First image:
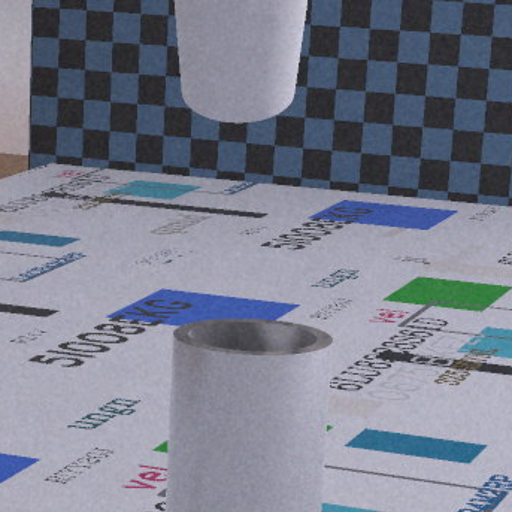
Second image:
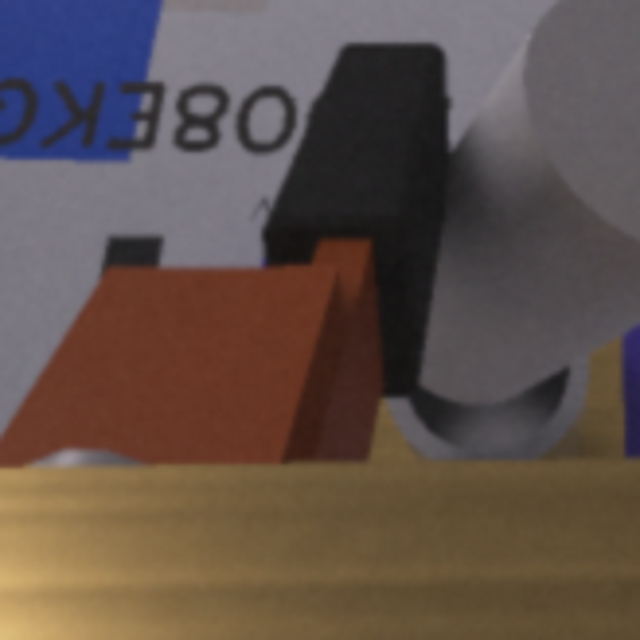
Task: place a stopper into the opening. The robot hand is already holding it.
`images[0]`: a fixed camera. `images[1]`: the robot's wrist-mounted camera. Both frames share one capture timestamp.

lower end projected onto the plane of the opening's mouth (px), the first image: [225, 333]
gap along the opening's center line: 44 mm
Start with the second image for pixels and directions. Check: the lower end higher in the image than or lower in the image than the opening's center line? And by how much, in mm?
lower, 5 mm
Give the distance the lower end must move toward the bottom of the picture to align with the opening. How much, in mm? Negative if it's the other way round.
-5
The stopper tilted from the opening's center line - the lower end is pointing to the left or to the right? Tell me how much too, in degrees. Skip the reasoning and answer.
left, 24.8°
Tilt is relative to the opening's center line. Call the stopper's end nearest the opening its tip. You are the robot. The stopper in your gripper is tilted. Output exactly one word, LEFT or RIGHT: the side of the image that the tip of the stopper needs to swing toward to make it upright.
RIGHT
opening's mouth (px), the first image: [252, 336]
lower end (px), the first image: [238, 91]
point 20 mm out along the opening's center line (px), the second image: [478, 328]
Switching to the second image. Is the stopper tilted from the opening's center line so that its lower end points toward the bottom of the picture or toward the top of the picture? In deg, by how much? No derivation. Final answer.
down, 6.8°
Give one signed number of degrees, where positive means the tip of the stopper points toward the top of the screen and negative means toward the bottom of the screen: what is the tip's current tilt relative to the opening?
-6.8
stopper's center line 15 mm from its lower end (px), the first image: [240, 17]
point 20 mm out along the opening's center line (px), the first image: [258, 228]
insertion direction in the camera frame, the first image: [-0.02, 0.94, 0.33]
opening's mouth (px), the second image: [486, 366]
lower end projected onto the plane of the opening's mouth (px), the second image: [488, 402]
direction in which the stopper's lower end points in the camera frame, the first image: [0.04, 0.71, 0.70]
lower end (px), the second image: [468, 312]
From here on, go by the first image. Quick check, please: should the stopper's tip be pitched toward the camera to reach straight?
Yes
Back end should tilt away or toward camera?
away
